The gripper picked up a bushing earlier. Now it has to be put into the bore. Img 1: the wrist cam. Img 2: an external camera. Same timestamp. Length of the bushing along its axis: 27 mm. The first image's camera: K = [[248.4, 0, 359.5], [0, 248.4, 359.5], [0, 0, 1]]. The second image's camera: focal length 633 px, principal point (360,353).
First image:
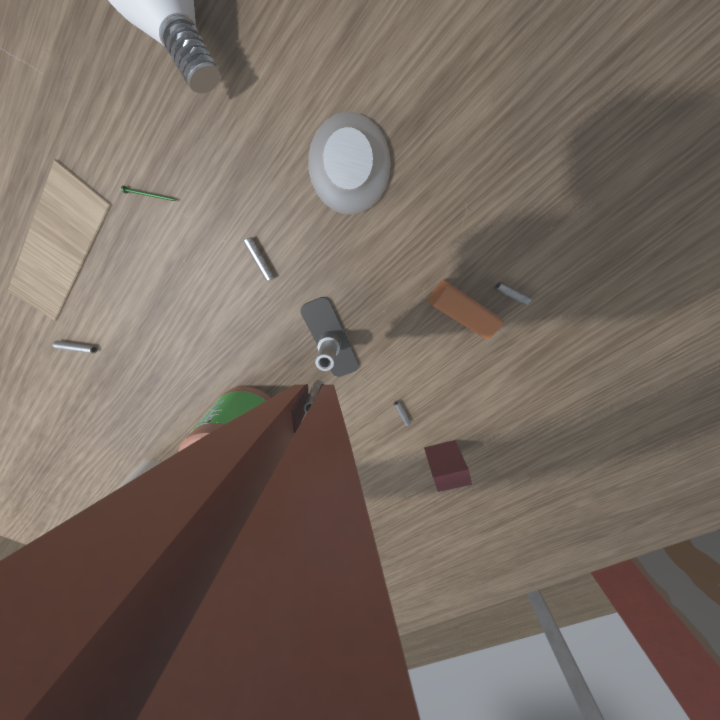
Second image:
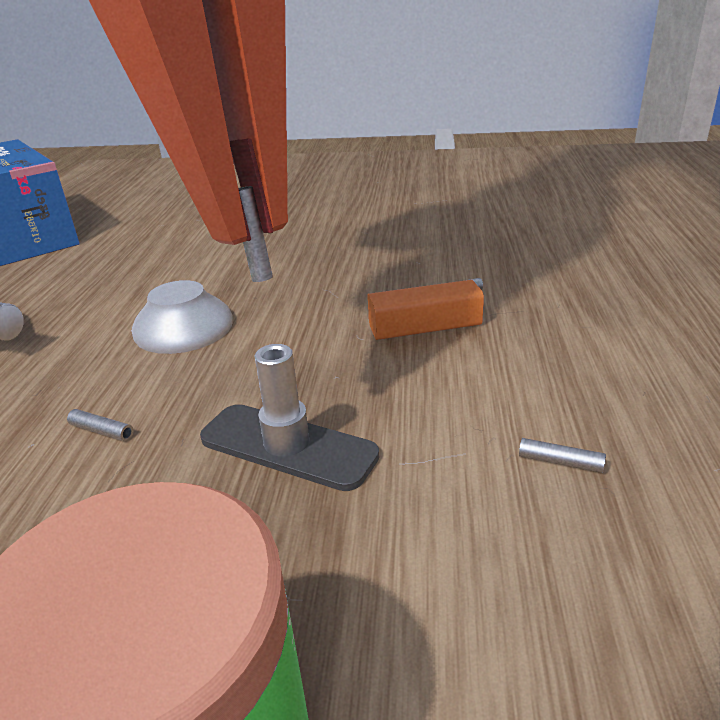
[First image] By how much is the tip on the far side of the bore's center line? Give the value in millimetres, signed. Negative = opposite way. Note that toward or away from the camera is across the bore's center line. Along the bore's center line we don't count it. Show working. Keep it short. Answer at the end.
The first image: tip at (318,385), bore at (324,363)
The second image: tip at (262,278), bore at (273,353)
Let g be the gap along the axis, d the offset away from the first image's camera, and s the offset to the right in the first image
s ≈ 0.1 mm
In the first image it looks 12.9 mm out along the axis: 0.49 g + 0.87 d = 12.9
In the second image it looks 23.0 mm out along the axis: 0.86 g - 0.5 d + 0.12 s = 23.0
Solving: g = 26.6 mm, d = -0.2 mm
So: -0.2
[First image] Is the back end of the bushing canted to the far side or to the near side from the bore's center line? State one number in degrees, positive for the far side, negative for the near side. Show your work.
If it were straight, the bushing would be seen about 34° from end-on
It's seen about 23° from end-on
Its back end leans 34 - 23 = 11° to the near side, so its tip points to the far side
So: -11
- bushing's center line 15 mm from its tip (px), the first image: (314,396)
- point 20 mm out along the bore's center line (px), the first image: (320,379)
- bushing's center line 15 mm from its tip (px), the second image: (251,230)
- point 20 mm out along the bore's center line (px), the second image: (265,298)
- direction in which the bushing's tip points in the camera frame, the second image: [0.16, 0.91, 0.38]
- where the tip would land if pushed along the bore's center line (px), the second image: (273,352)
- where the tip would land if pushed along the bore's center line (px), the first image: (324,363)
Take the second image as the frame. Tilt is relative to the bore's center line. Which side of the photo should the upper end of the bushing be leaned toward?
The right.
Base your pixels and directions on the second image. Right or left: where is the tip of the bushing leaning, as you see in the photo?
right
